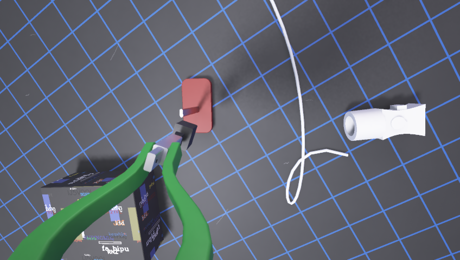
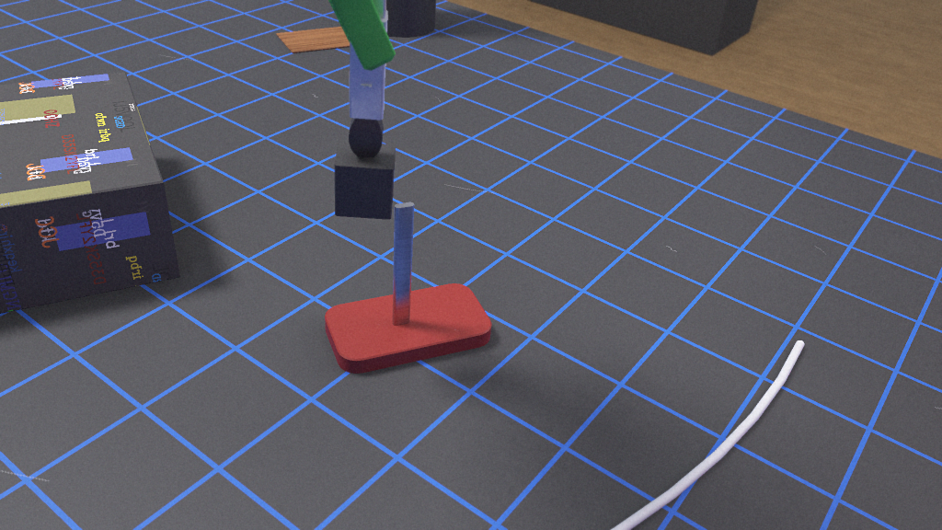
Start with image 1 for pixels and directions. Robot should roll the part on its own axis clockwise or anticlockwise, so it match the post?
anticlockwise
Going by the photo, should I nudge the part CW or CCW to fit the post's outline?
Nudge it 20° CCW.
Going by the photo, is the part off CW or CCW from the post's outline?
It's off 20° CW.
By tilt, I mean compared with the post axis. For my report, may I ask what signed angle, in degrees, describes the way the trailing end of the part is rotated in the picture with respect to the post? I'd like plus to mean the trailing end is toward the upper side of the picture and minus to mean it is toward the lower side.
-2°
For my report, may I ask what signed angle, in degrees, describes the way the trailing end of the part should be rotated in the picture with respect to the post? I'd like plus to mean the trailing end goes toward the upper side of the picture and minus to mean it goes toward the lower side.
+2°
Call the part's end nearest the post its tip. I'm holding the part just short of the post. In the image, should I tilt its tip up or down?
Down
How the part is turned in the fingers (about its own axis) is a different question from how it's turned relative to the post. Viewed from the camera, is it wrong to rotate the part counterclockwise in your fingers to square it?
No
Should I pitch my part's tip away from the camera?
No.
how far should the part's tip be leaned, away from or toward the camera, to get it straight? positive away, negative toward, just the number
-6°
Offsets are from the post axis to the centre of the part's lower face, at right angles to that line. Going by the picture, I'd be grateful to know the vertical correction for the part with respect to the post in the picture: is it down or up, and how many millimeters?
Up, 16.8 mm
